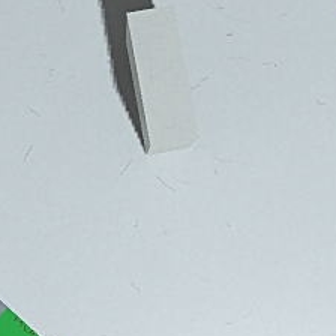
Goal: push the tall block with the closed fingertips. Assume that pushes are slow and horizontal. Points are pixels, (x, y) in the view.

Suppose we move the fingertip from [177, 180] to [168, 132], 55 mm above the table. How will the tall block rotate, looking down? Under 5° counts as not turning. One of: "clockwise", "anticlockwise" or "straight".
straight
